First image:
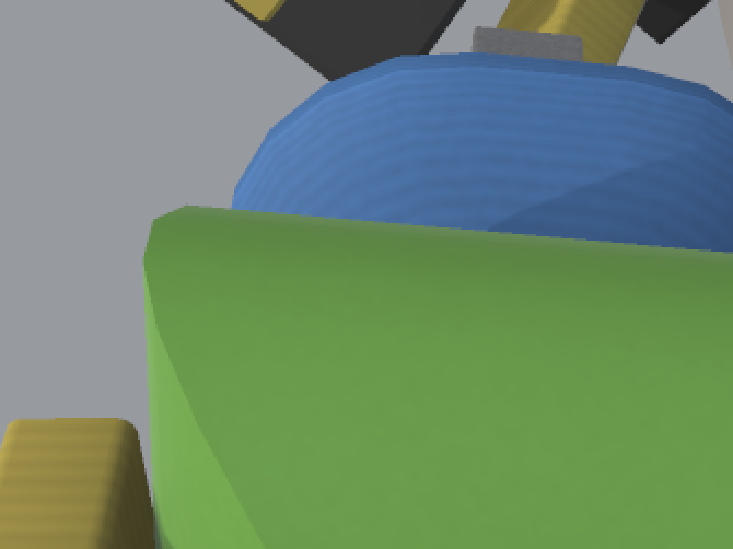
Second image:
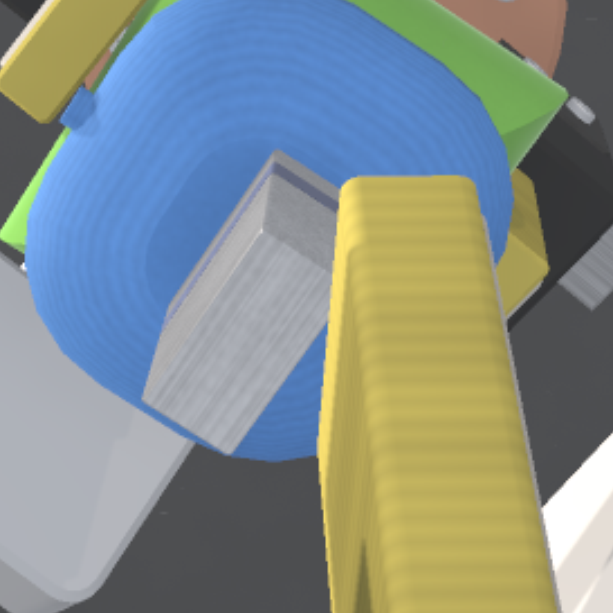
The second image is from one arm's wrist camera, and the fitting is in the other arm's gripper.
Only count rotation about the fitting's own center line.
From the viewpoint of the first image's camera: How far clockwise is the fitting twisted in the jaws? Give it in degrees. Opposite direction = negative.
6

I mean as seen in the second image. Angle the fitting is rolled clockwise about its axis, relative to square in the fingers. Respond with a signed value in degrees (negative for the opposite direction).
-6
